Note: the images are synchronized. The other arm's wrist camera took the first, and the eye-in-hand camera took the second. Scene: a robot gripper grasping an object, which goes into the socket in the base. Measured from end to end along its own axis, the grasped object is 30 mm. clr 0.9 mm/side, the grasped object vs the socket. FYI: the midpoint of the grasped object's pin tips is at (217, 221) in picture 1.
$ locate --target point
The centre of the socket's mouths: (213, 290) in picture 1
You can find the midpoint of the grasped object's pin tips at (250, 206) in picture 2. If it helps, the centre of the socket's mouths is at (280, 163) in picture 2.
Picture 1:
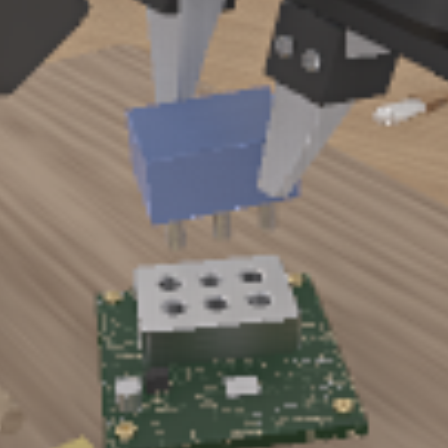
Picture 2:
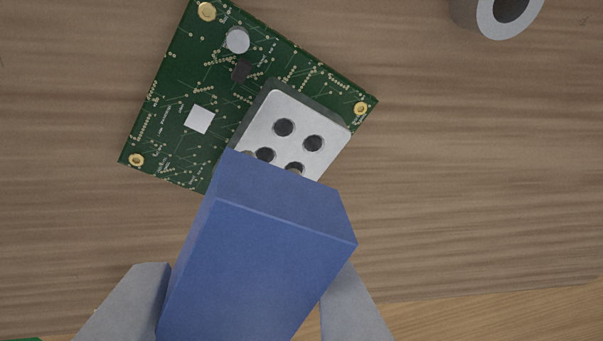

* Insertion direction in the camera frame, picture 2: [-0.15, -0.55, 0.82]
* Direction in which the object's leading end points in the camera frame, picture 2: [-0.11, -0.48, 0.87]

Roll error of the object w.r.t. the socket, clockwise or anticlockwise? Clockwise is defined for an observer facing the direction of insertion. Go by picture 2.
Anticlockwise

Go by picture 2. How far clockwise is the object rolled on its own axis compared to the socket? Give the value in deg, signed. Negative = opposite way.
-6

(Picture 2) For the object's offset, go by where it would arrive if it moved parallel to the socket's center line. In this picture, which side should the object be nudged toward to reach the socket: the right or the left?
It should be nudged toward the right.
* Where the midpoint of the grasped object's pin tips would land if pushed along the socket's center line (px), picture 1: (218, 316)
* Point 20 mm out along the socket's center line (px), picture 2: (286, 199)

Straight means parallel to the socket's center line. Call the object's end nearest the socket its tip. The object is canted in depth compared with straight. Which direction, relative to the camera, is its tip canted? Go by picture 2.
Away from the camera

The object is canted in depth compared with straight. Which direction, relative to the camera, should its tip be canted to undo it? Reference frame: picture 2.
Toward the camera
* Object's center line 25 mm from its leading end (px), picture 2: (247, 281)

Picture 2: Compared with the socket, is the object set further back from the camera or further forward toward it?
Further forward

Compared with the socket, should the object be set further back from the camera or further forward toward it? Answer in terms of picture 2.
Further back
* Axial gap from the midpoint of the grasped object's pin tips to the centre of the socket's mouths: 30 mm
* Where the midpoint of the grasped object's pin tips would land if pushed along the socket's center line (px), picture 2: (248, 147)
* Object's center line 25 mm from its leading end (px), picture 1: (211, 137)

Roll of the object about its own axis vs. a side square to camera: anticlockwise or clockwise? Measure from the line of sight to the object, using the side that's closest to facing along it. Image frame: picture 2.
Clockwise
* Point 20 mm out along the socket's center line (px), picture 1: (212, 230)

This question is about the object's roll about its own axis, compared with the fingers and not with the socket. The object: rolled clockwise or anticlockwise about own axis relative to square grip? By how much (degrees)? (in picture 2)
Clockwise, 27°

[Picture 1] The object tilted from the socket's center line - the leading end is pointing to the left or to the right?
Right
